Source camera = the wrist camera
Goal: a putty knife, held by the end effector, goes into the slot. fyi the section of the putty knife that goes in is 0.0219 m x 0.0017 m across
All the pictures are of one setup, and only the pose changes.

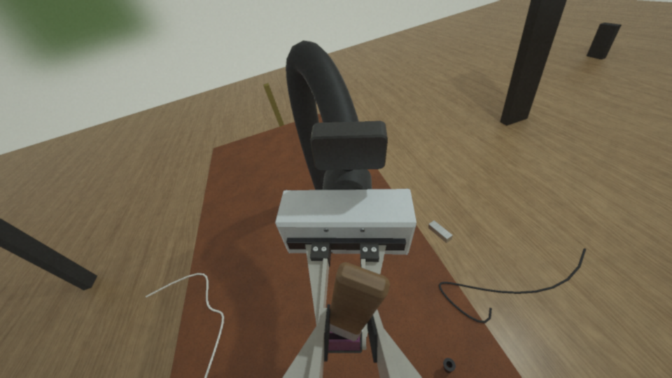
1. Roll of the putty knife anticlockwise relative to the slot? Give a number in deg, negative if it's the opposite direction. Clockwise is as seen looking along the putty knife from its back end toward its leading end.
-19
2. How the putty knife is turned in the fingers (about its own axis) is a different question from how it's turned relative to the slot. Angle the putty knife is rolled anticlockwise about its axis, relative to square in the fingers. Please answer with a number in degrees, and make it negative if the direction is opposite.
-19
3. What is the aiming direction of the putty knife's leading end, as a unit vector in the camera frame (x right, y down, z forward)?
[-0.06, 0.63, 0.77]

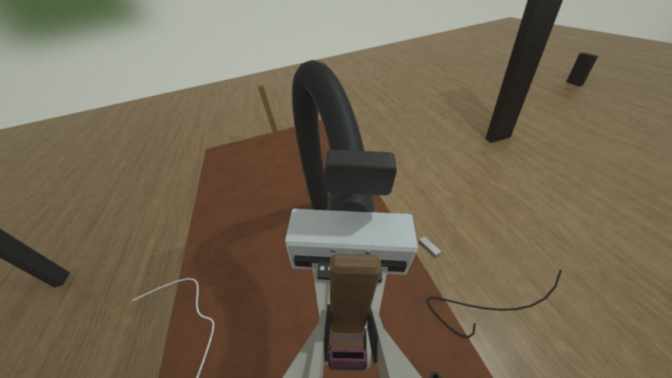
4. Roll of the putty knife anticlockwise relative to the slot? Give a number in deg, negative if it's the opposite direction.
0
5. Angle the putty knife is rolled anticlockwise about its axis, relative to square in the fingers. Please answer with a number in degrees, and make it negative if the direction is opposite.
0
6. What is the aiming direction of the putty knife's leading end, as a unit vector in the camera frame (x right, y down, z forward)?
[-0.01, 0.71, 0.70]
